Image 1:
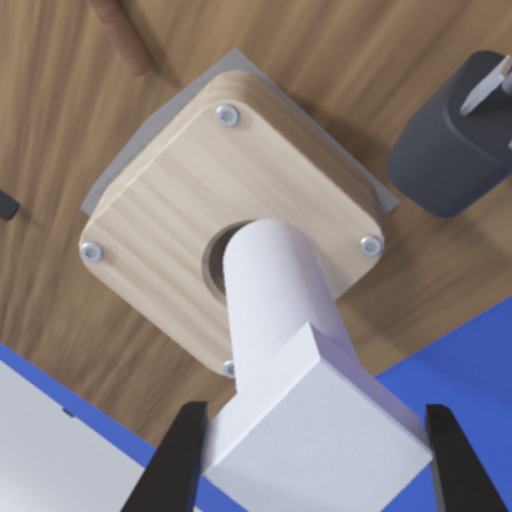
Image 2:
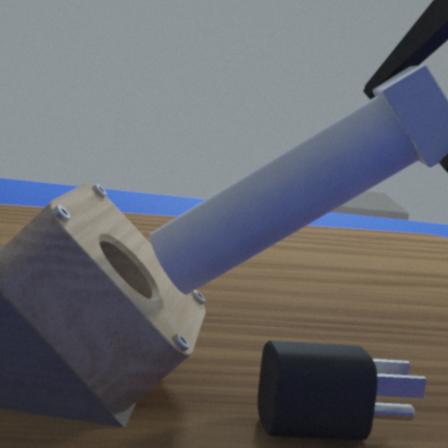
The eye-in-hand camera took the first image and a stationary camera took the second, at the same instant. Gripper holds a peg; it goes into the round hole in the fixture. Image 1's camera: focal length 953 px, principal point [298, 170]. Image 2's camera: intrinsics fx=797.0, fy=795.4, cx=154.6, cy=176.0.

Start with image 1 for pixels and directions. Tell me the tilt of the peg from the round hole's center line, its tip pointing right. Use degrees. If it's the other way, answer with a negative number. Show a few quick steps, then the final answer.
Tip at [269, 263]
50 mm back along its center line: [289, 343]
If it were straight, that would be at [256, 375]
The difference has a component of 28.6 px right
At about 4.97 px/mm, that's 28.6 / 4.97 = 5.8 mm
Its tail end leans asin(5.8 / 50) = 7° that way, so its tip points left
Answer: -7
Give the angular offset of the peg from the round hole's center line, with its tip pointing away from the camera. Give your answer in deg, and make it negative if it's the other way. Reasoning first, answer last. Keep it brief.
If it were straight, the peg would be seen about 27° from end-on
It's seen about 19° from end-on
Its tail end leans 27 - 19 = 8° closer to the camera, so its tip points farther from the camera
Answer: 8
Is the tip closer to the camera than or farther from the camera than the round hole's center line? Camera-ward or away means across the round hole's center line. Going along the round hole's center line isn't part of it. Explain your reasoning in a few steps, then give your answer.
Image 1: tip at [269, 263], round hole at [254, 268]
Image 2: tip at [169, 263], round hole at [129, 266]
Let g be the gap along the axis, d the offset away from image 1's camera, and s the offset to the right in image 1
s ≈ 3.6 mm
In image 1 it looks -1.9 mm out along the axis: 0.46 g + 0.89 d - 0.01 s = -1.9
In image 2 it looks 10.1 mm out along the axis: 0.96 g - 0.18 d - 0.23 s = 10.1
Solving: g = 10.0 mm, d = -7.3 mm
Answer: closer
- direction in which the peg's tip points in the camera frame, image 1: [-0.11, -0.23, 0.97]
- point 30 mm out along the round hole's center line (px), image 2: [197, 204]
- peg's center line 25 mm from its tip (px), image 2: [236, 223]
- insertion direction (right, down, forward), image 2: [-0.72, 0.67, 0.19]
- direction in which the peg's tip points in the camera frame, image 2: [-0.83, 0.52, 0.20]
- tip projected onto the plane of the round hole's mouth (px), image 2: [147, 283]
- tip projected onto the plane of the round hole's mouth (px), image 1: [271, 245]
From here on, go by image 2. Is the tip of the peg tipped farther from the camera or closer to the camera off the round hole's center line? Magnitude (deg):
1° closer
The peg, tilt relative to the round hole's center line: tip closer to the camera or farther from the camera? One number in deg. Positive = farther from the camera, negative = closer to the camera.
-1
